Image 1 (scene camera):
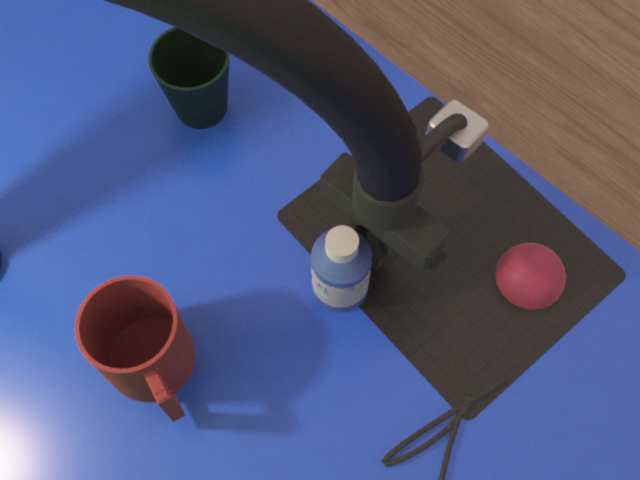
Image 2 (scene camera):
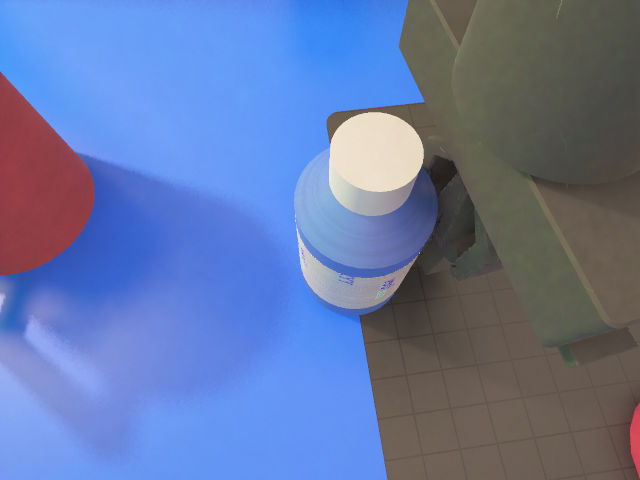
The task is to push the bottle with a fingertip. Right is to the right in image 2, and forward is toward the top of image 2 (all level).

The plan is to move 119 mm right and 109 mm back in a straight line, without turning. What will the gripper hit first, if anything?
The dome
